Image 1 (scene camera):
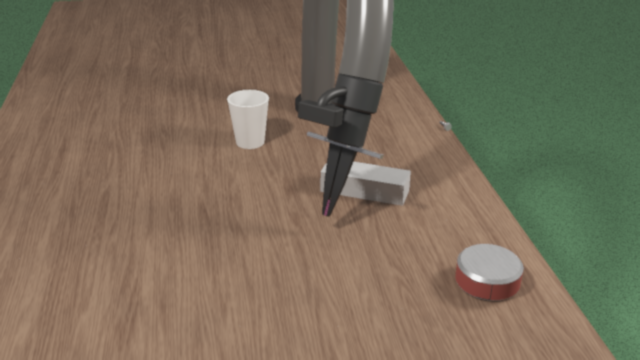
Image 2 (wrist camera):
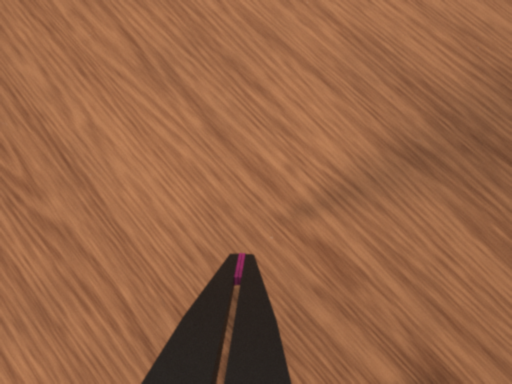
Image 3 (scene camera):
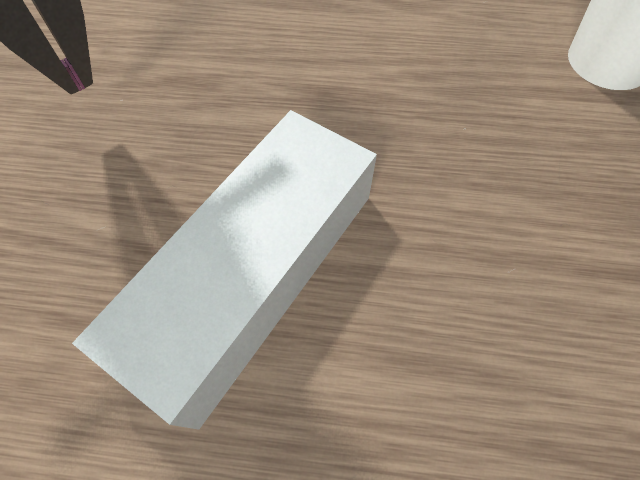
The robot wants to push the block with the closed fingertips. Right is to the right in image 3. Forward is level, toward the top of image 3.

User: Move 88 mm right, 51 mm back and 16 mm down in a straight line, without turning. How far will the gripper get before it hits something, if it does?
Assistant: About 92 mm
